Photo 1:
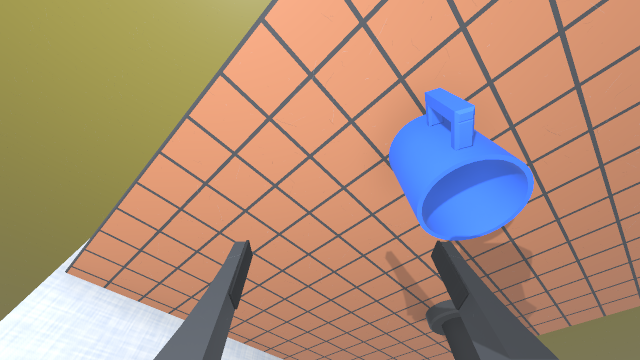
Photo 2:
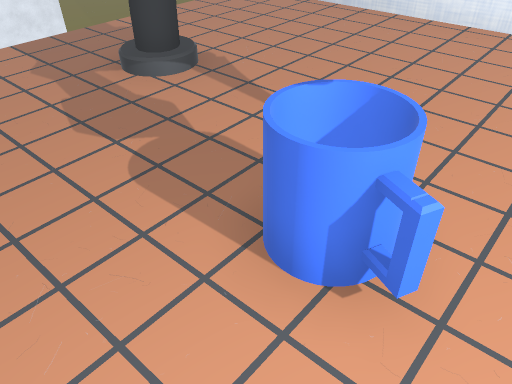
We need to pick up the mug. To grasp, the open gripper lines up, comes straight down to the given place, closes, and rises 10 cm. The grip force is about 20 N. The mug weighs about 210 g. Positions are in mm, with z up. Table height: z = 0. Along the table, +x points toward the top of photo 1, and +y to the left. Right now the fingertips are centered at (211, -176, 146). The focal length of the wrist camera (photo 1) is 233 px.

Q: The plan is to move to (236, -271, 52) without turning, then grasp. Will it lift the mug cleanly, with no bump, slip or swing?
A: Yes.

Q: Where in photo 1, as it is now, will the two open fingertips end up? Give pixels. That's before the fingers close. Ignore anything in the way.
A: (411, 118) and (522, 118)

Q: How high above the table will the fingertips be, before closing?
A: 52 mm
